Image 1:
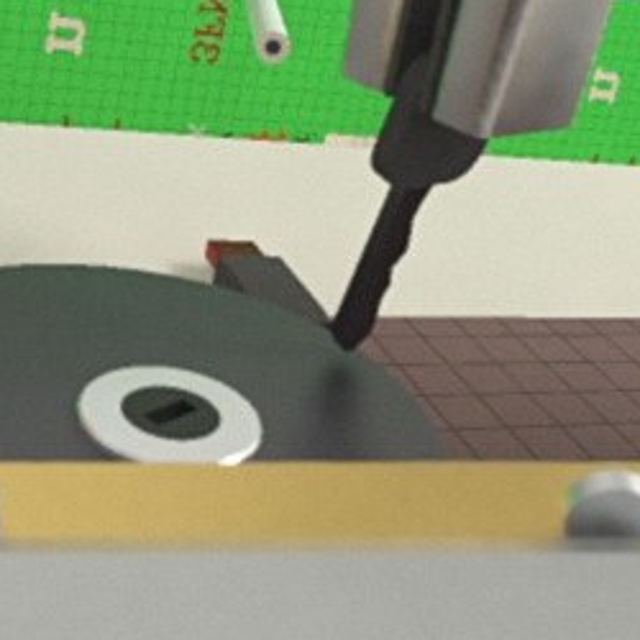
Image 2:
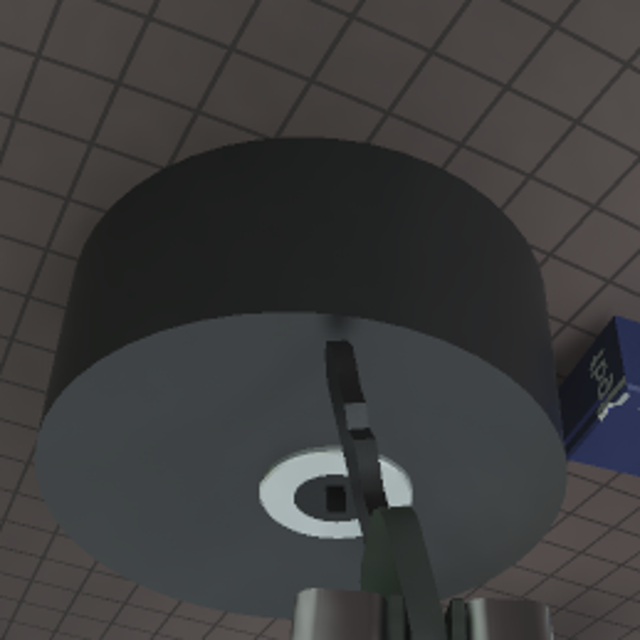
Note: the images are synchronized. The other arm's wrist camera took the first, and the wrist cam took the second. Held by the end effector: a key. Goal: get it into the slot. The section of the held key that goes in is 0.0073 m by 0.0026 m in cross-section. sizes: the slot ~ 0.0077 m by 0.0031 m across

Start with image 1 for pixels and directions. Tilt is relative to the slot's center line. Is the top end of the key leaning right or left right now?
Right
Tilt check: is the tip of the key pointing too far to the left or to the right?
left
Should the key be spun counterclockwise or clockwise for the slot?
Counterclockwise
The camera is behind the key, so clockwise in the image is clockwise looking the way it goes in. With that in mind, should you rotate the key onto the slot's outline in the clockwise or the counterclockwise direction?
Rotate it in the counterclockwise direction.
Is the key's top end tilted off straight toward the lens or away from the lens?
Toward the lens, 7 degrees.
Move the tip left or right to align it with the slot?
left
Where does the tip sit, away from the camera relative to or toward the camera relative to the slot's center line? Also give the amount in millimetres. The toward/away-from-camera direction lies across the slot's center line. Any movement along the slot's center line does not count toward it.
away, 29 mm
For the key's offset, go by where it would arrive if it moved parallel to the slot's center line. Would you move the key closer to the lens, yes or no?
Yes
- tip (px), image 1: (344, 345)
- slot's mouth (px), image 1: (170, 412)
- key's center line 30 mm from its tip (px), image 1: (417, 178)
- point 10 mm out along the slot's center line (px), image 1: (184, 343)
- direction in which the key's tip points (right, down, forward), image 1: [-0.33, 0.87, 0.36]
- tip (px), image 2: (335, 346)
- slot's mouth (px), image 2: (335, 498)
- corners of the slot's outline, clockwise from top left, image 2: (325, 485), (345, 484), (346, 512), (327, 512)
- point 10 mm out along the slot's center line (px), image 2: (334, 553)
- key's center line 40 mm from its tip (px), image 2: (400, 616)
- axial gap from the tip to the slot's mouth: 0 mm
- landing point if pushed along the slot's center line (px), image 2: (335, 343)
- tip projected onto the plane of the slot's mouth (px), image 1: (344, 348)
